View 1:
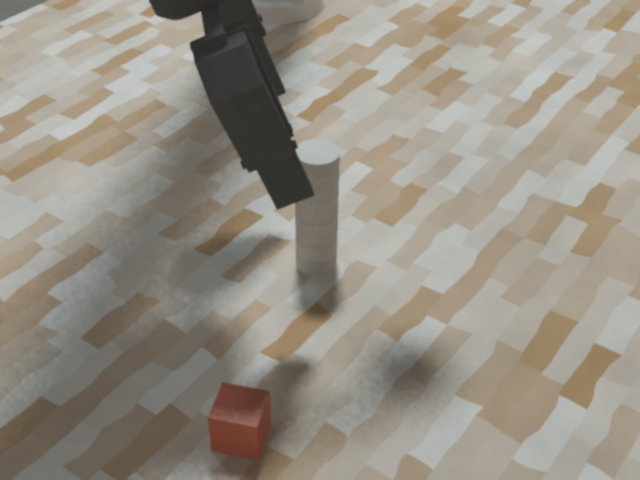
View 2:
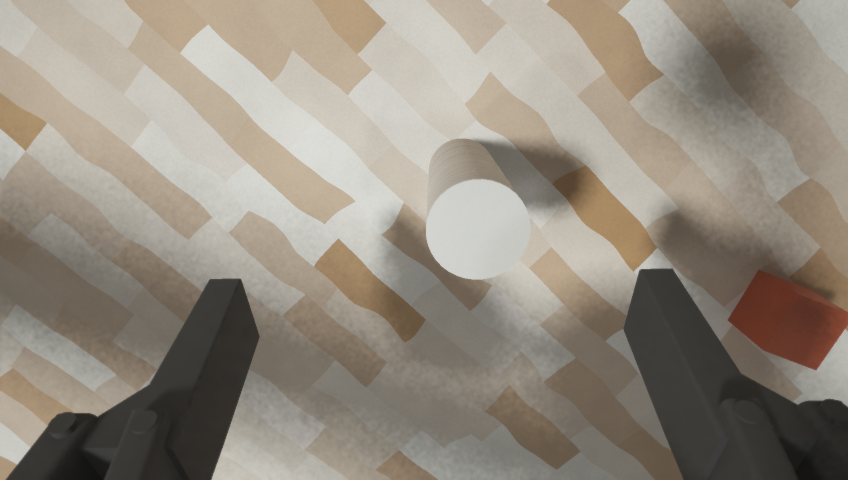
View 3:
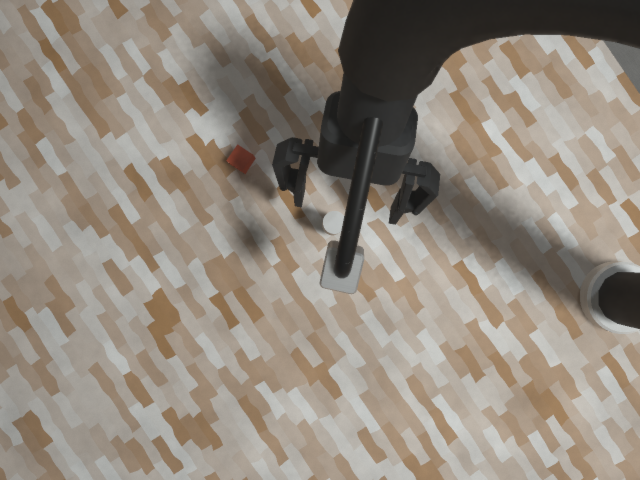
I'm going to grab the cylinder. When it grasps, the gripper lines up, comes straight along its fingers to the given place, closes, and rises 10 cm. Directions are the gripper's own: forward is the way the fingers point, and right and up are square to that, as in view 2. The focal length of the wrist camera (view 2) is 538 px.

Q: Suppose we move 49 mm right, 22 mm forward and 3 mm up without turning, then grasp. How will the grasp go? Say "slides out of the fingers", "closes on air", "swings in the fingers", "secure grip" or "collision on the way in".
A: collision on the way in

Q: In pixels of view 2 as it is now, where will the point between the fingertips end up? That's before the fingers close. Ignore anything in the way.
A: (611, 238)
